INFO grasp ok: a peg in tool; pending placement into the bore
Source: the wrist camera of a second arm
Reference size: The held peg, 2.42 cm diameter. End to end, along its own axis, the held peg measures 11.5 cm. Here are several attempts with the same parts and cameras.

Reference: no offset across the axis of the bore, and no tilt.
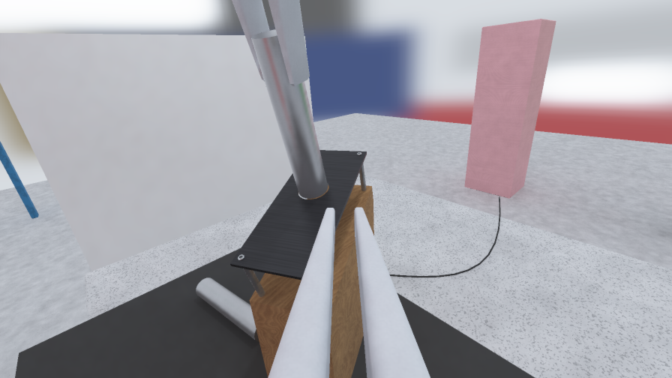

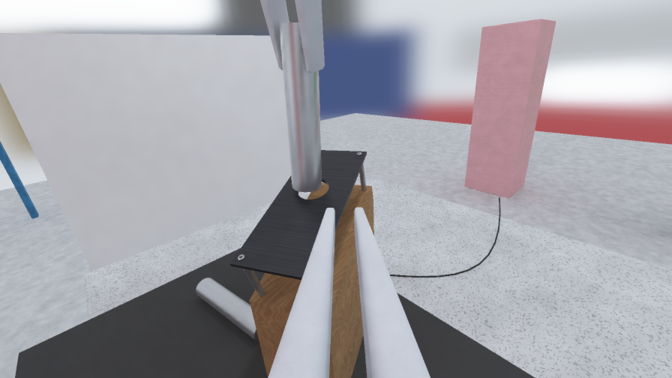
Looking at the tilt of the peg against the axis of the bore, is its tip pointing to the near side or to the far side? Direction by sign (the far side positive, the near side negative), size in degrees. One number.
-9
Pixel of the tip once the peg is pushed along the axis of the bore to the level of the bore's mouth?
x=307, y=188
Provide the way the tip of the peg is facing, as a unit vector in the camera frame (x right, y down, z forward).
[0.00, 0.90, 0.44]
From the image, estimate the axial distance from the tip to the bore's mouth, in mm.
3.1 mm

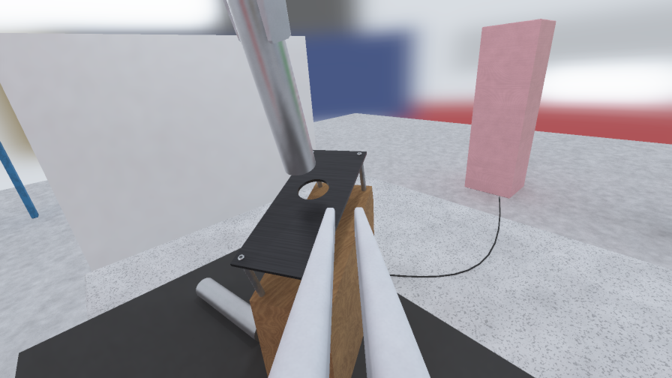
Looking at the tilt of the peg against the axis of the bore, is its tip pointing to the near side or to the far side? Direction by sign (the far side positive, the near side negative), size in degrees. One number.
+2
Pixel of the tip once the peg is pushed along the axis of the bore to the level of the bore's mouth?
x=307, y=190
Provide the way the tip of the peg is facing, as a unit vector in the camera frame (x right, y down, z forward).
[0.16, 0.77, 0.62]
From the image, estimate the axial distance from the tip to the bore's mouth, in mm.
25.0 mm

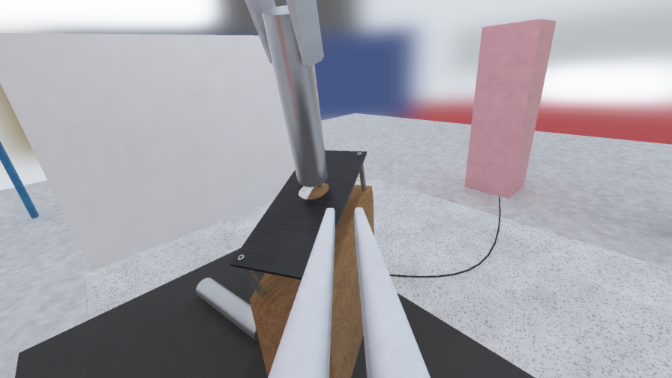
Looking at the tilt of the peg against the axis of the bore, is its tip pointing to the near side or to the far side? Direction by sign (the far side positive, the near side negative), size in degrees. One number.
+5
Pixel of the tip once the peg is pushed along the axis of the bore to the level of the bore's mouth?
x=315, y=187
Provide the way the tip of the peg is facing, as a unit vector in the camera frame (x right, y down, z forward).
[0.07, 0.75, 0.66]
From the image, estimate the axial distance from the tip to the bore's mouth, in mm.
11.5 mm

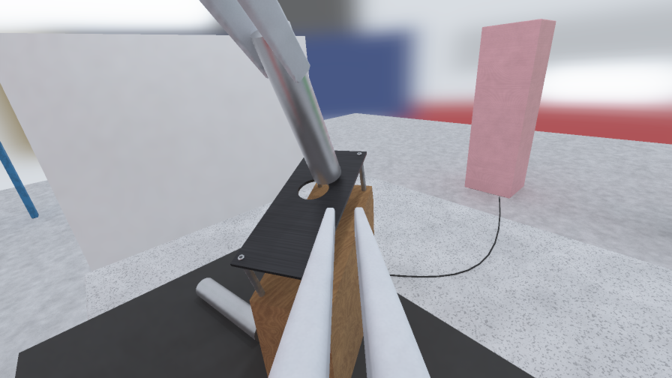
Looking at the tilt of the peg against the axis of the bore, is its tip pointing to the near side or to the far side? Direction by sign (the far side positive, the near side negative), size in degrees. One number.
+5
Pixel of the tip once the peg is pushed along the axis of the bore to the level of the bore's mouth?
x=328, y=177
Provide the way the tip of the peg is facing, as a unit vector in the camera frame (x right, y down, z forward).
[0.26, 0.70, 0.66]
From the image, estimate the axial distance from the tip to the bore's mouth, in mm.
3.6 mm

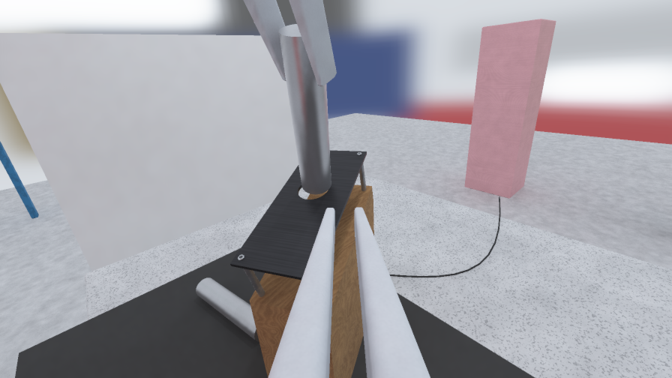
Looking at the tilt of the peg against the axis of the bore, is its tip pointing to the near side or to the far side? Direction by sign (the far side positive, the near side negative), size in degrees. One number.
+8
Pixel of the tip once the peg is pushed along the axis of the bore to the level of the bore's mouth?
x=317, y=185
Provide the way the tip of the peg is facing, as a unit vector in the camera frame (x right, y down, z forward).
[0.02, 0.73, 0.69]
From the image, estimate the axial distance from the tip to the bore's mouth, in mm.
2.2 mm

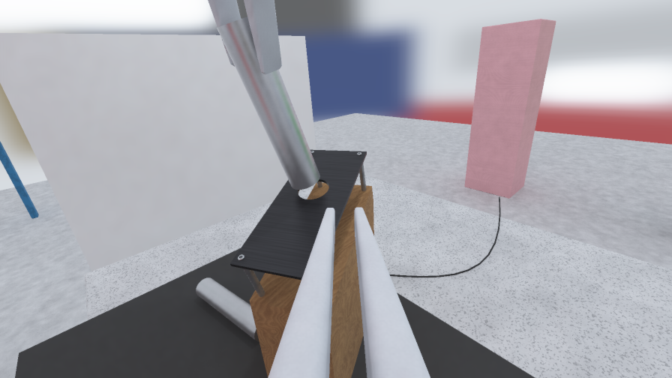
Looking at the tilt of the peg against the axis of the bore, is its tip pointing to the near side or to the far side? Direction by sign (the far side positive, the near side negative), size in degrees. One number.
-5
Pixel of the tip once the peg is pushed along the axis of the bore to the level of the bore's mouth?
x=308, y=189
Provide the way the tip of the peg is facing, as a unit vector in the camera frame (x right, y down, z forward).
[0.28, 0.79, 0.54]
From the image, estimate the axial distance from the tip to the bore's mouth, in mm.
9.9 mm

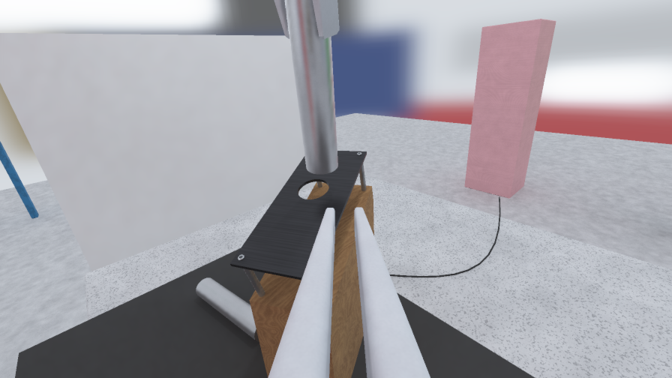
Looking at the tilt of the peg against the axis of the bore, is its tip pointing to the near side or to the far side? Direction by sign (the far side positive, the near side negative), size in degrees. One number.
-2
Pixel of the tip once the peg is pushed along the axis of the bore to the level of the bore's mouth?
x=327, y=188
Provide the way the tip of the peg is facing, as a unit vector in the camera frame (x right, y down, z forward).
[0.05, 0.83, 0.56]
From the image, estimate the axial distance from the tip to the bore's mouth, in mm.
22.5 mm
